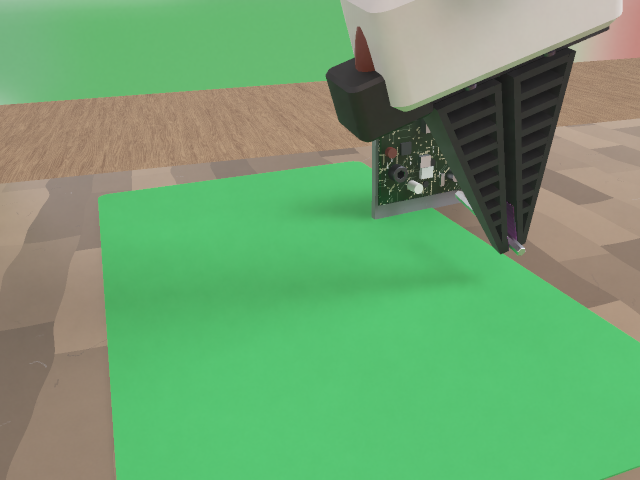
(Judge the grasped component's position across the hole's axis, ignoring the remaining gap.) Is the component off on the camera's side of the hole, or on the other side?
the other side
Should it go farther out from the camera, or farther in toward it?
Farther in toward the camera, 9 mm.
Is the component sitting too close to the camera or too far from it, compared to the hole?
Too far
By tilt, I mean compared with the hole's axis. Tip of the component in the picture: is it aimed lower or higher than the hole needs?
higher
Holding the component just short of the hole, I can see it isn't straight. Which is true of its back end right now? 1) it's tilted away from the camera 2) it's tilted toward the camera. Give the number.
2
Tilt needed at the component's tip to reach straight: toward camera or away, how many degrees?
Toward, 2°
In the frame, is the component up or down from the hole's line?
It's up from the line in the frame.
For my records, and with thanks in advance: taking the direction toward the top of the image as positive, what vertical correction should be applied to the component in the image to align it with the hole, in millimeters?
-5 mm
